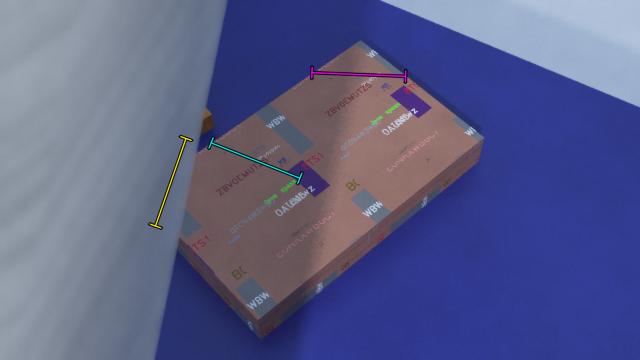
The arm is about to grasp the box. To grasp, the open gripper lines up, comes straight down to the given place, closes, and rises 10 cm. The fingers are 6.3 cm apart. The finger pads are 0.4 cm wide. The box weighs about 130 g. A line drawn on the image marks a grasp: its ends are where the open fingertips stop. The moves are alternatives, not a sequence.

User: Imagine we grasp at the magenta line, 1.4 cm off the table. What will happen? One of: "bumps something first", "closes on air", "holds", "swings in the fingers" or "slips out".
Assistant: slips out

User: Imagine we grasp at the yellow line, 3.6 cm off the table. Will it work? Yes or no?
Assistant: No

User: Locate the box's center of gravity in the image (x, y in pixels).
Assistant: [315, 177]
